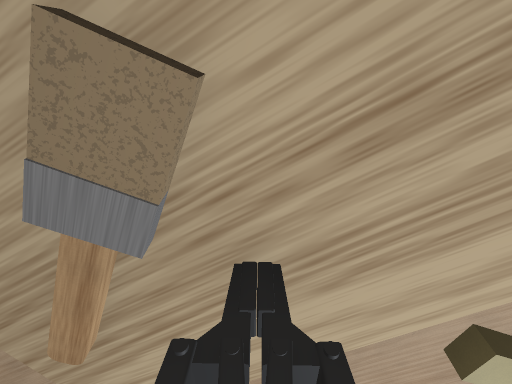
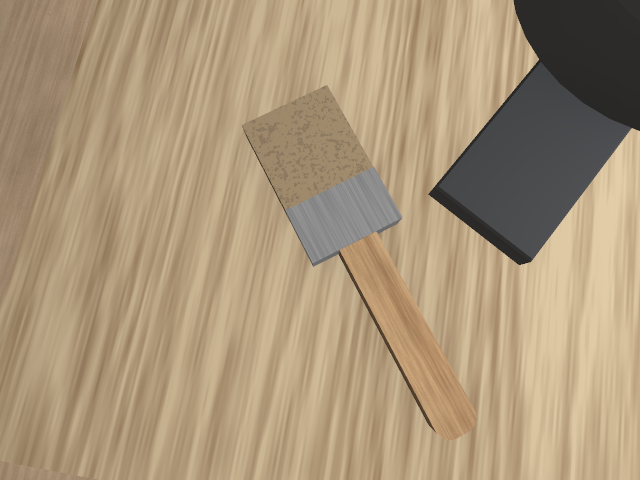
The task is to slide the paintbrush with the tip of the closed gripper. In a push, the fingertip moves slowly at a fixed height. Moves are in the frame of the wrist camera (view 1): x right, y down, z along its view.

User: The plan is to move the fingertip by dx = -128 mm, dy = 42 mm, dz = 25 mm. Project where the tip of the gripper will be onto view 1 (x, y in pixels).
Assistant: (8, 341)

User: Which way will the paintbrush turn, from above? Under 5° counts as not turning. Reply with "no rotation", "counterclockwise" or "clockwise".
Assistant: clockwise
